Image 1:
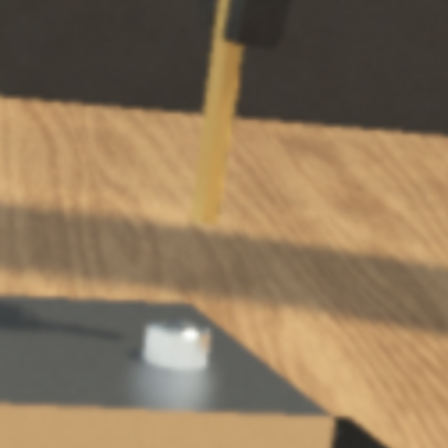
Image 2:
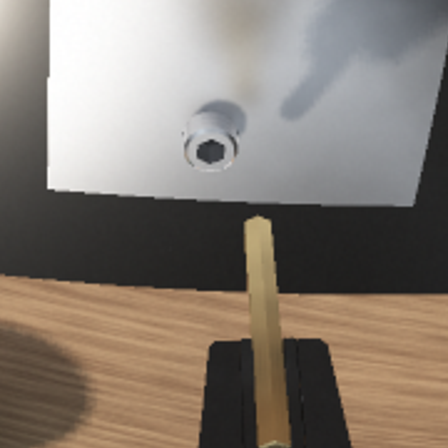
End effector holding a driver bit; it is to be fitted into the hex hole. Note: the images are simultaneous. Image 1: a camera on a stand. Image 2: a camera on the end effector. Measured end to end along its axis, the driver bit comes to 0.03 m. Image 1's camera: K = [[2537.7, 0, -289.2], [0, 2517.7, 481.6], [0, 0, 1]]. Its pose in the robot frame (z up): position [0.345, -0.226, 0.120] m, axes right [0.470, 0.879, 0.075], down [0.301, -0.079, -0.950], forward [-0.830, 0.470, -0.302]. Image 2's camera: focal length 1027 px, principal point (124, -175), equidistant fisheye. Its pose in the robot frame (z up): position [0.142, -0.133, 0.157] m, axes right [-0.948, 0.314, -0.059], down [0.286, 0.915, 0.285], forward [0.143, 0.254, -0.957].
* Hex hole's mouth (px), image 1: (179, 324)
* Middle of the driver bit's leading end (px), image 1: (204, 222)
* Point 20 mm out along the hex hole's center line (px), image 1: (207, 120)
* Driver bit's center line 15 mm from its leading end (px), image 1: (225, 69)
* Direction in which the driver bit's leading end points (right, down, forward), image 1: [-0.08, 0.95, 0.30]
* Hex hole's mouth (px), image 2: (210, 151)
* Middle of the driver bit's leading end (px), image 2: (257, 225)
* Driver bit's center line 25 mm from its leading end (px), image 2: (270, 405)
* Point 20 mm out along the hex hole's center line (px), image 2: (213, 271)
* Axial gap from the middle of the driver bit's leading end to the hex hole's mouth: 9.3 mm
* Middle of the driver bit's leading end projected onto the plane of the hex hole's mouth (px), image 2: (253, 174)
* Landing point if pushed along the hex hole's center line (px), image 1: (191, 313)

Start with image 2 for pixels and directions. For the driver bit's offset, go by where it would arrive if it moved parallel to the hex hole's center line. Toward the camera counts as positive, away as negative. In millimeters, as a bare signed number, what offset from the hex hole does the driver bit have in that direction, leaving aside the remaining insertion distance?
-3.4

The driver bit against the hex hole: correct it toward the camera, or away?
toward the camera
